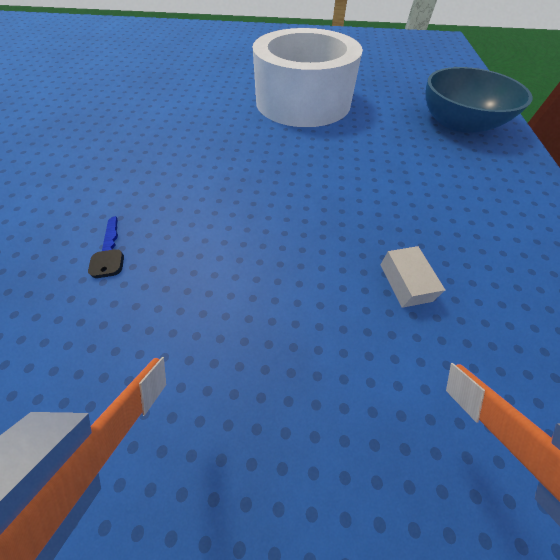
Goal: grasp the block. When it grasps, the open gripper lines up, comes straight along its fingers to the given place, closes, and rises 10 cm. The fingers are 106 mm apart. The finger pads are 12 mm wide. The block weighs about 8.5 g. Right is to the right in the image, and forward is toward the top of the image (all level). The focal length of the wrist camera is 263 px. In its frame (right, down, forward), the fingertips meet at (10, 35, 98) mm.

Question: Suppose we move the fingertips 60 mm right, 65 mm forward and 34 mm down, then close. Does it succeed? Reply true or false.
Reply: true
